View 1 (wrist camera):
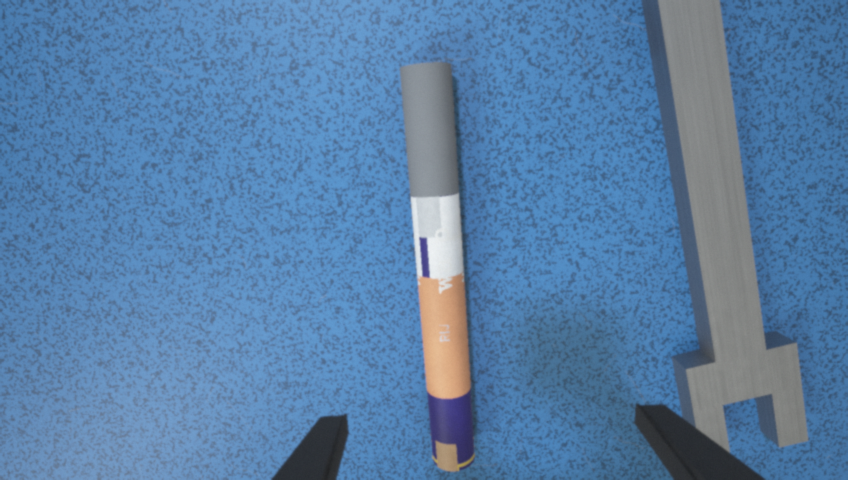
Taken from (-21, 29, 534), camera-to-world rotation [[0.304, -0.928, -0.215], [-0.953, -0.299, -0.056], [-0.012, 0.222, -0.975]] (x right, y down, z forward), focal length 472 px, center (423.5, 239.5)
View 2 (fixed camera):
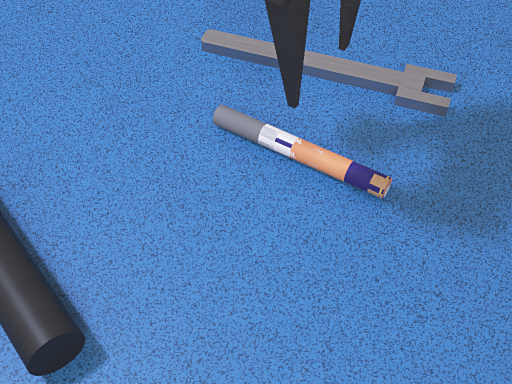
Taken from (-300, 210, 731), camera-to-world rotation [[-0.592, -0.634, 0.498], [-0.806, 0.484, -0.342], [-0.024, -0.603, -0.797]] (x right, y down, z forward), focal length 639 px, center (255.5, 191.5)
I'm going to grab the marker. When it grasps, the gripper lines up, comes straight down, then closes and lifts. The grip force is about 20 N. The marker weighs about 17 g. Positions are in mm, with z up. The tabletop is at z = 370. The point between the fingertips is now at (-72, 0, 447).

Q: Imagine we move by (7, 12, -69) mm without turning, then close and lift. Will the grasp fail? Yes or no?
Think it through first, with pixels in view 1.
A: Open fingertips: (355, 275) and (526, 268)
Their height above the table: 8 mm
Way in: clear.
The fingers overlap it by 8 mm from their tips.
Width at the pads: 15 mm
Once gripped, the pads press on it head-on.
Weight: about 17 g
Center of mass: (440, 278), 2 mm horizontally from the middle of where it's gripped
The pads can hold that.
Answer: No

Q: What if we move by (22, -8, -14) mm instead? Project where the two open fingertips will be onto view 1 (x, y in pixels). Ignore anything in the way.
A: (417, 316) and (679, 305)

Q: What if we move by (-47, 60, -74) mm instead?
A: (194, 366) and (351, 360)

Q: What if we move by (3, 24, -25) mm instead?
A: (278, 326) and (510, 317)

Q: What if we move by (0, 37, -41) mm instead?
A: (249, 302) and (454, 294)

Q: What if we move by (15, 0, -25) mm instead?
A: (381, 312) and (616, 303)

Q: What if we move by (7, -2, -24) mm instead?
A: (378, 344) and (612, 336)
